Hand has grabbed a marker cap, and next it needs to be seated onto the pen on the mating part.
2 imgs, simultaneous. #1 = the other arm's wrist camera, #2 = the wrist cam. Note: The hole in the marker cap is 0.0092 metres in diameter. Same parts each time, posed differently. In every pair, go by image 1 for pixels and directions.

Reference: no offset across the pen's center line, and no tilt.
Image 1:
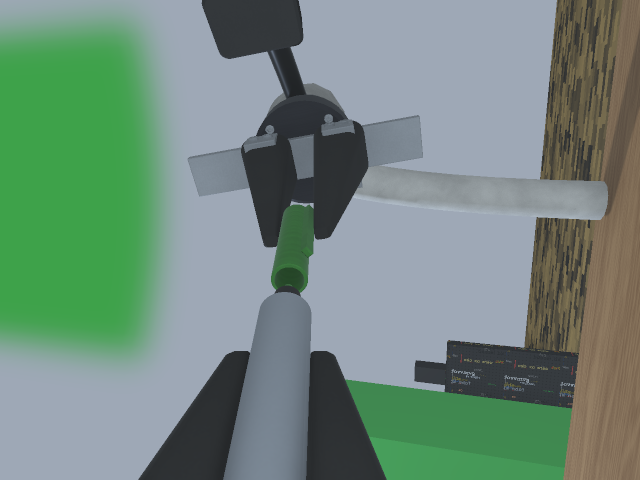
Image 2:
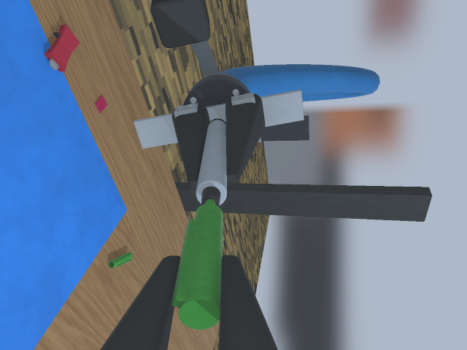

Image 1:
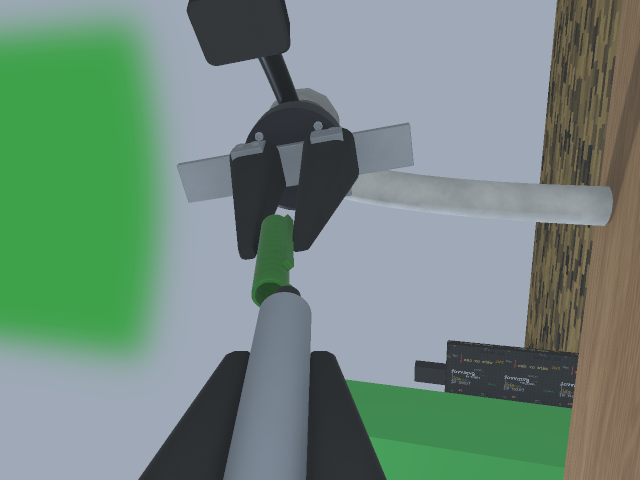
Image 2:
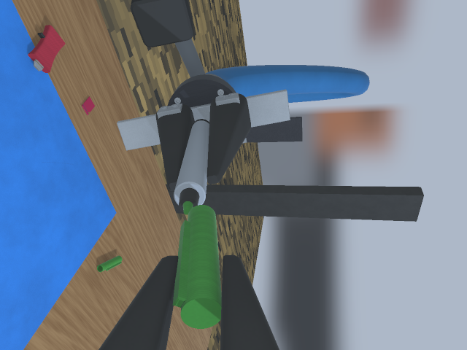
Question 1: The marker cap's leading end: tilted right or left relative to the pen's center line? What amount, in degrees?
3 deg right
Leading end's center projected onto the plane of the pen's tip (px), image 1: [270, 296]

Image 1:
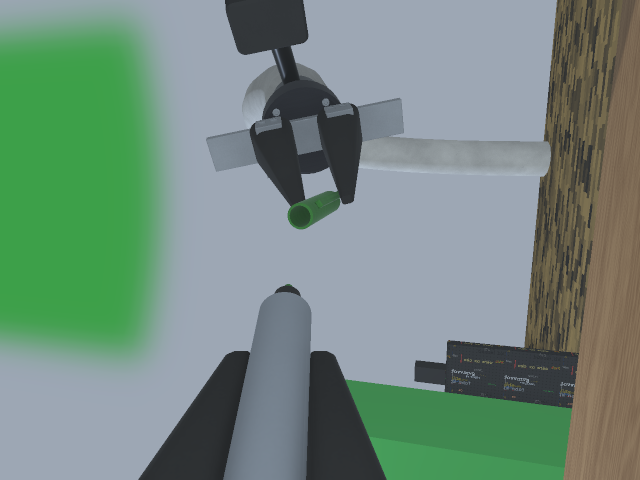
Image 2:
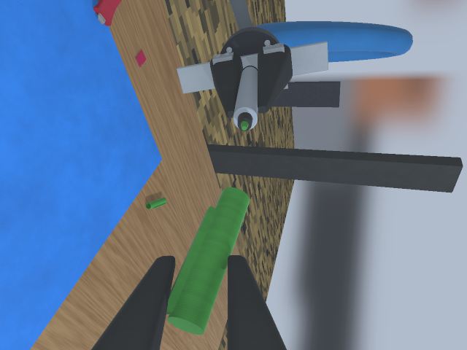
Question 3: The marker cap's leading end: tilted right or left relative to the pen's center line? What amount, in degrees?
17 deg left
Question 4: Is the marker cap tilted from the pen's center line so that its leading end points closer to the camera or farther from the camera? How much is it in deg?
11 deg closer
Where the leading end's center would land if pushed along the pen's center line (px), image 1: [291, 294]

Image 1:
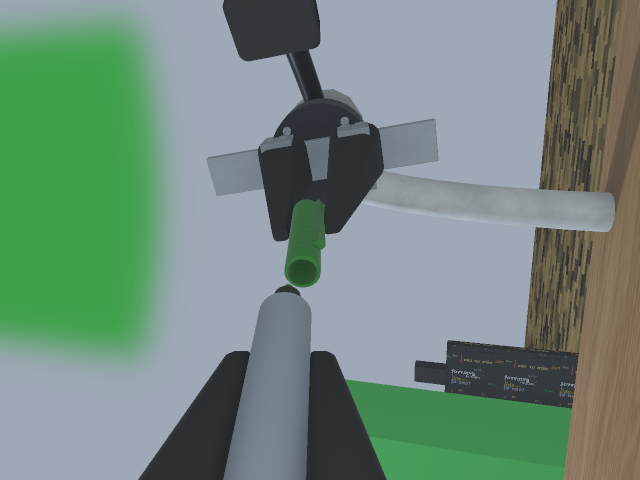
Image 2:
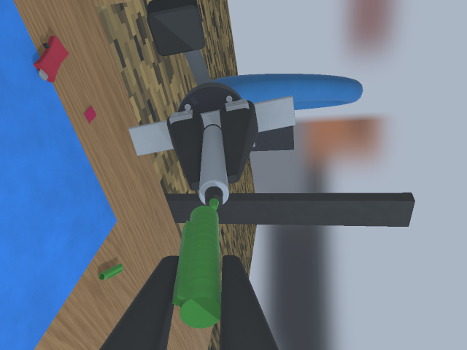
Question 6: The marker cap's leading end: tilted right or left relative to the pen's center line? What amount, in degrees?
0 deg
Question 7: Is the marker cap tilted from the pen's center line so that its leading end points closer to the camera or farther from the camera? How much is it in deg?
0 deg
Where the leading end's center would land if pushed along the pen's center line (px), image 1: [301, 285]
